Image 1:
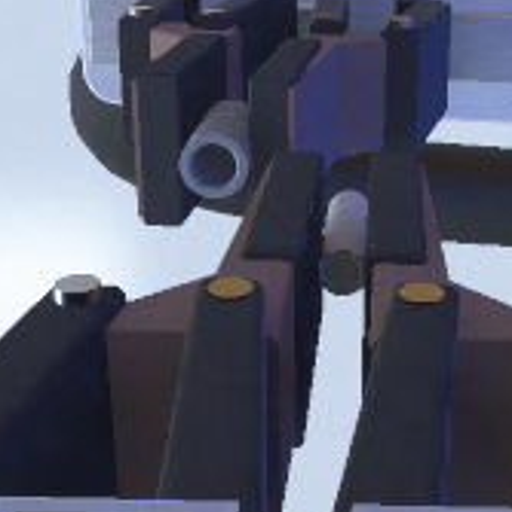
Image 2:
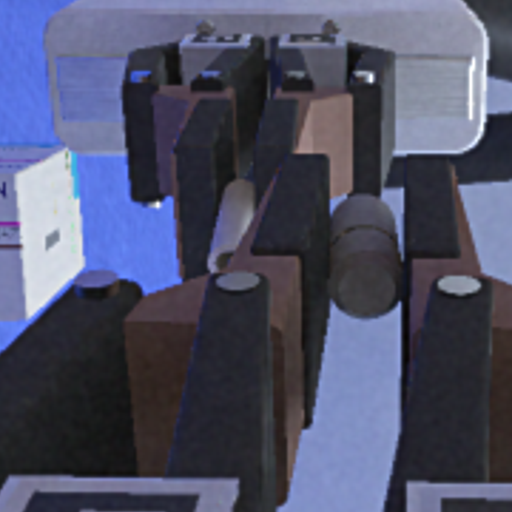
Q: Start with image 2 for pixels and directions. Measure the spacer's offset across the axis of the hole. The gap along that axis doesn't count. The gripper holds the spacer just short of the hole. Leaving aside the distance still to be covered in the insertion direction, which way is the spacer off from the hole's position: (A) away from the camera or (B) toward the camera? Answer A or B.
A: A
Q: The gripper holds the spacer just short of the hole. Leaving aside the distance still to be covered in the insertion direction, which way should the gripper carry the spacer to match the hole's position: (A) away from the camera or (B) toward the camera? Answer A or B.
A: B
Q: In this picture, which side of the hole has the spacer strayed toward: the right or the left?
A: It has strayed toward the left.
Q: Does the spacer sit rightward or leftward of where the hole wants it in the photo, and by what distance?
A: Leftward, 21.2 mm
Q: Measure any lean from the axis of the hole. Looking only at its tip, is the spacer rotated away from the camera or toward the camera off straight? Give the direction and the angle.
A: Away from the camera, 2°
